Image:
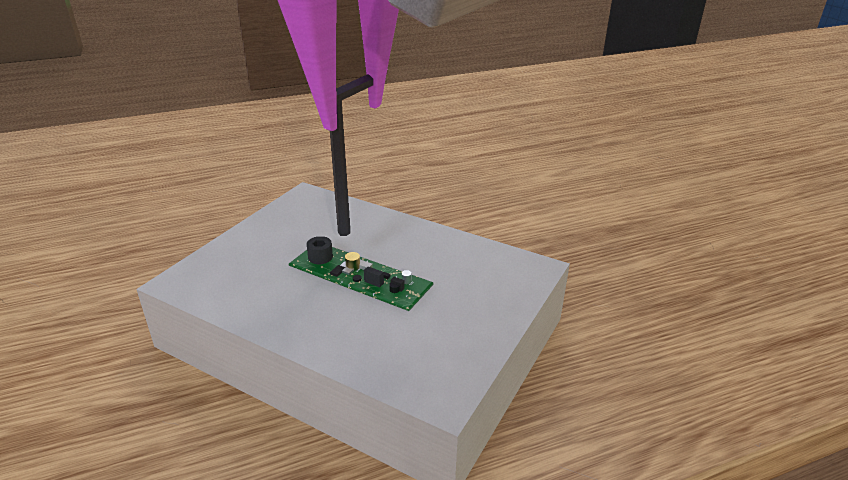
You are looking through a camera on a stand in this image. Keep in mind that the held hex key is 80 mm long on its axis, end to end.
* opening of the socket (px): (319, 243)
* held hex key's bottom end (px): (344, 233)
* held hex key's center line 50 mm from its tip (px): (338, 147)
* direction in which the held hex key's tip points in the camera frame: [0.00, 0.83, 0.56]
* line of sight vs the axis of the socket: 57 degrees
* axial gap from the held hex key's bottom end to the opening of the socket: 7 mm
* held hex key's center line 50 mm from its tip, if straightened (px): (338, 147)
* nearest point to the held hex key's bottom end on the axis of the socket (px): (317, 232)
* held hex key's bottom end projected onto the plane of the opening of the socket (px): (345, 244)
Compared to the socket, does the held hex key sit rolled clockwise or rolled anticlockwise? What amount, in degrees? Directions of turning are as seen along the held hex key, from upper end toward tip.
Unclear from this view: probably between 31 degrees clockwise and 2 degrees anticlockwise. A closer look or another angle would help.
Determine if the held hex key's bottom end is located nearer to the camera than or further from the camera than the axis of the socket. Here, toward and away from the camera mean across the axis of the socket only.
nearer
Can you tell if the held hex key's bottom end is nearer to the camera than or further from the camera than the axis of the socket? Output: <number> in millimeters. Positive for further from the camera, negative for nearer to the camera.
-4
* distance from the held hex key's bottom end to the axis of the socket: 14 mm
